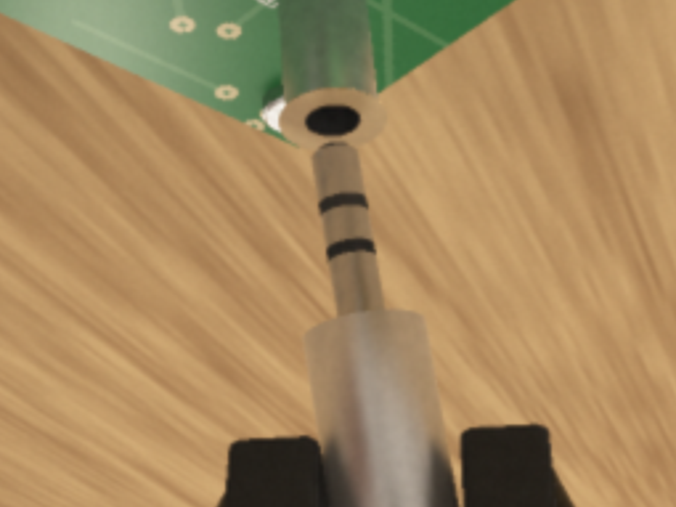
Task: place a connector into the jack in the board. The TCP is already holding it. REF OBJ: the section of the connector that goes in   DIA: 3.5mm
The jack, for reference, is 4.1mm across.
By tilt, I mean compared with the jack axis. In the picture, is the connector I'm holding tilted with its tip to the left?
Yes

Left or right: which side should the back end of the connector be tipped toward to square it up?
Left

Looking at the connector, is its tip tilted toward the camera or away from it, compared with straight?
toward

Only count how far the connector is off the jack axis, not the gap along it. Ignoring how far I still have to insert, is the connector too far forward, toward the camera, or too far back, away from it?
It's too far back.

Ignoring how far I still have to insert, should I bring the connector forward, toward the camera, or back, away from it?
I should bring it forward.

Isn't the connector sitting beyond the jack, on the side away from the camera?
Yes
